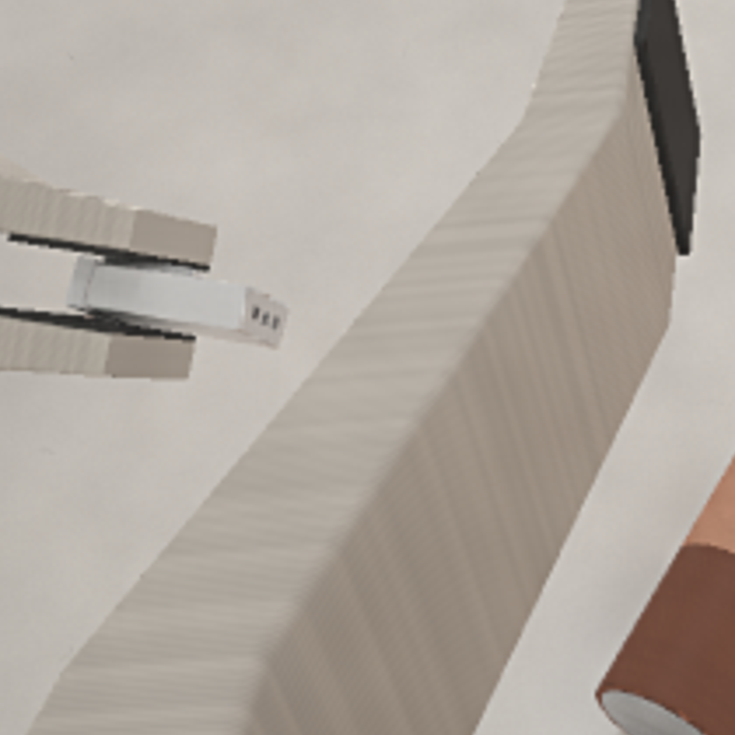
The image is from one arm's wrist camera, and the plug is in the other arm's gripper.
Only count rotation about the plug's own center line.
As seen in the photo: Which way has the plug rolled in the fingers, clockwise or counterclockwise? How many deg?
9 degrees clockwise
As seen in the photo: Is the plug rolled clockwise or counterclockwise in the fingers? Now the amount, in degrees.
9 degrees clockwise
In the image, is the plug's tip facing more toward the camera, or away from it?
toward
